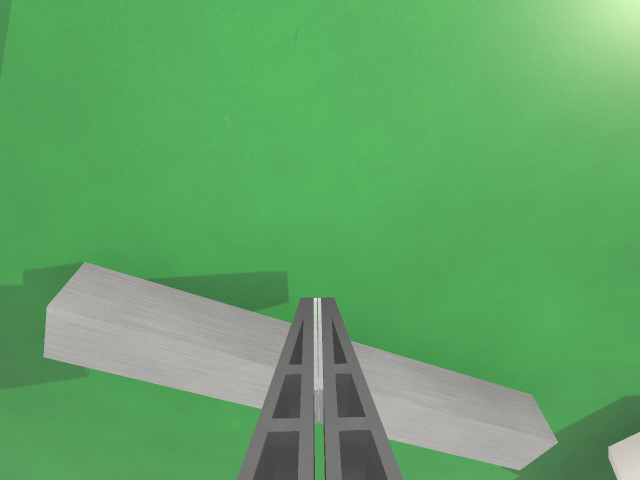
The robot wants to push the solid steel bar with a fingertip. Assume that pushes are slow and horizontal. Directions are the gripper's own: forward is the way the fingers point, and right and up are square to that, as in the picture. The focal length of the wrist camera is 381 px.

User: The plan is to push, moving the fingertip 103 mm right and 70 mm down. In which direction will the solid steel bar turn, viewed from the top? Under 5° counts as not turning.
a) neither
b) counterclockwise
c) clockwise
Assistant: a

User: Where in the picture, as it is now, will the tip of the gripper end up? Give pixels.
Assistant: [587, 443]

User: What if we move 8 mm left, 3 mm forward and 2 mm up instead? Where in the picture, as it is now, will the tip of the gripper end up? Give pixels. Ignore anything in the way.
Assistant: [288, 300]

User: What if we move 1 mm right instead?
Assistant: [322, 315]

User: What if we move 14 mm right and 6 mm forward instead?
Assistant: [365, 298]

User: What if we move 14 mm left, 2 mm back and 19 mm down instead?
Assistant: [273, 365]
